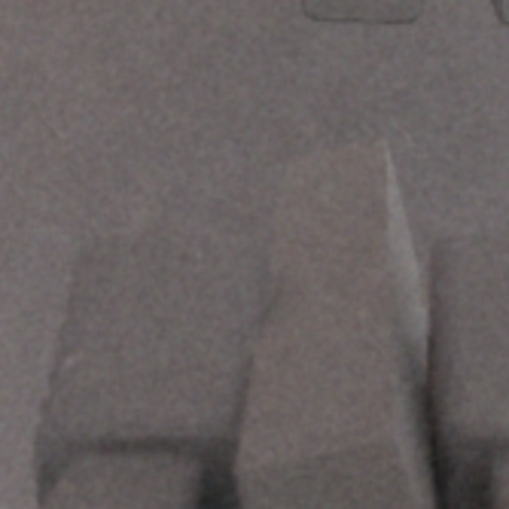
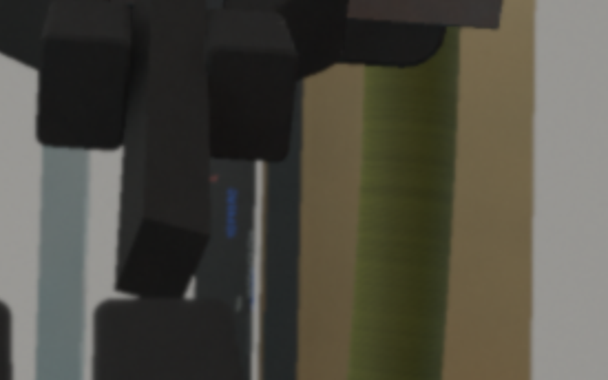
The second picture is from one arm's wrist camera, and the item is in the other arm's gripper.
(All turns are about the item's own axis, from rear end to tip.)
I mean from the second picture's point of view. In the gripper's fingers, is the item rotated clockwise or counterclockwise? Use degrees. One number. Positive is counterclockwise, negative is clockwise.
-14
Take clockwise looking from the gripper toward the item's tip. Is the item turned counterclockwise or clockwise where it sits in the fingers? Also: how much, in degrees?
counterclockwise, 14 deg
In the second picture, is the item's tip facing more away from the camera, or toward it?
toward
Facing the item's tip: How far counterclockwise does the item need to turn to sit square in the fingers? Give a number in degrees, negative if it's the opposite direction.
14
